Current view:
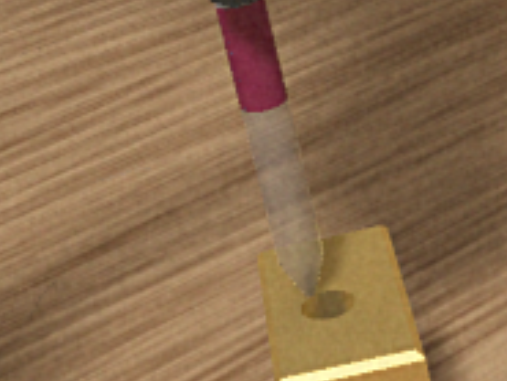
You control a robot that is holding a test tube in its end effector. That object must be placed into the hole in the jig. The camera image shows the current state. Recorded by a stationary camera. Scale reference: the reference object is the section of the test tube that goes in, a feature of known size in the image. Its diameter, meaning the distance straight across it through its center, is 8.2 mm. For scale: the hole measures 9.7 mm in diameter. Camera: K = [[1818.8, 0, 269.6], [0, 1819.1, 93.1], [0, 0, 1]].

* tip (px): [309, 293]
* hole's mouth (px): [328, 304]
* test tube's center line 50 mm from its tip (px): [247, 34]
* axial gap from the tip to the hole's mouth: 0.2 mm
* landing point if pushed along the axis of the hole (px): [310, 294]
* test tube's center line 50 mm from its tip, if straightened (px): [251, 35]

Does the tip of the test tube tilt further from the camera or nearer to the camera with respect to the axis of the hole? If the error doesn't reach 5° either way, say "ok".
ok

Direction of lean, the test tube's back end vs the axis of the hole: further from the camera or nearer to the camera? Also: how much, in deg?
further, 1.0°

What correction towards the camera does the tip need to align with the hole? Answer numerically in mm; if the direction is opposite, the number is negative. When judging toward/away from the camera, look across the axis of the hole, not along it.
4.9

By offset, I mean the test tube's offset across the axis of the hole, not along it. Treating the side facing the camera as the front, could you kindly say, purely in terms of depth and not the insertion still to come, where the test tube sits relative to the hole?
Behind it
